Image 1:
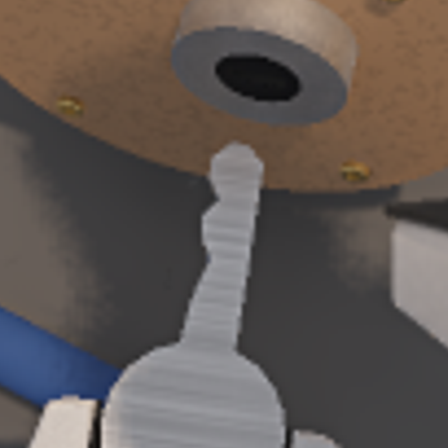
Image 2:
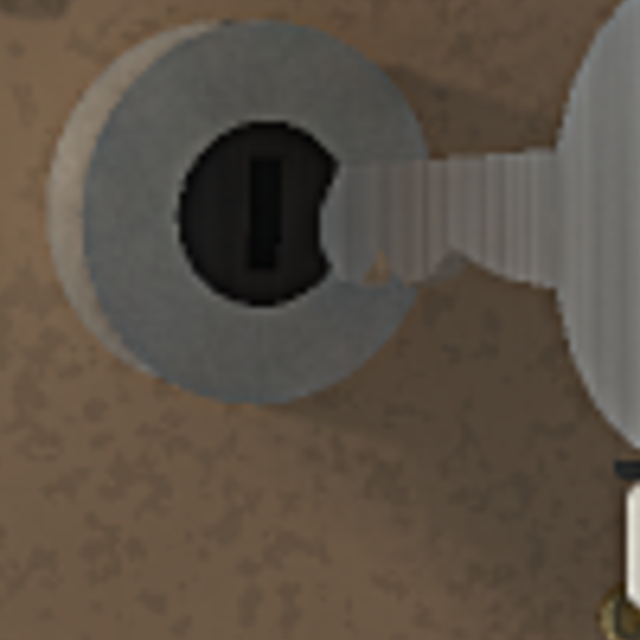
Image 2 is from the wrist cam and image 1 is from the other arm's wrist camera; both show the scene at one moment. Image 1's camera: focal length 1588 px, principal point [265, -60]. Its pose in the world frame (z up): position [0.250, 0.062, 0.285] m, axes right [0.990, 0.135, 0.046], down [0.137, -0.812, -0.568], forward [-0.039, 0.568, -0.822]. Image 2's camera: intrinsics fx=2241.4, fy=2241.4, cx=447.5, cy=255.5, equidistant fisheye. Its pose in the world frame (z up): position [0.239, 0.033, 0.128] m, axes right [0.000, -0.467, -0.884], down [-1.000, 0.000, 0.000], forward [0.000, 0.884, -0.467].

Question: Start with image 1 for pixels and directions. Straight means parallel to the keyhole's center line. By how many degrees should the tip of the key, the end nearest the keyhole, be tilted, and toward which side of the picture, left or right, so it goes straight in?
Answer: 5° to the right
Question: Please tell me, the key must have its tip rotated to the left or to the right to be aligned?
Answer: To the right.
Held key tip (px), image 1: [239, 146]
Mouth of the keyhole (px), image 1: [258, 78]
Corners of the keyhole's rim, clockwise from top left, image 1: [231, 68], [285, 80], [284, 88], [231, 76]
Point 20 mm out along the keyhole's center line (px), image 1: [228, 187]
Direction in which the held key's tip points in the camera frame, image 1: [0.14, -0.81, 0.57]
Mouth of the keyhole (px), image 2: [264, 214]
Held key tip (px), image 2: [334, 227]
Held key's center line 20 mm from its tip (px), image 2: [468, 224]
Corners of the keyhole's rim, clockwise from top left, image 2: [250, 155], [283, 155], [278, 272], [246, 272]
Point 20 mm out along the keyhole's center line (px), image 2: [378, 236]
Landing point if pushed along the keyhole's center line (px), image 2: [264, 214]
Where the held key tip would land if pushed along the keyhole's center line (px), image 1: [258, 78]
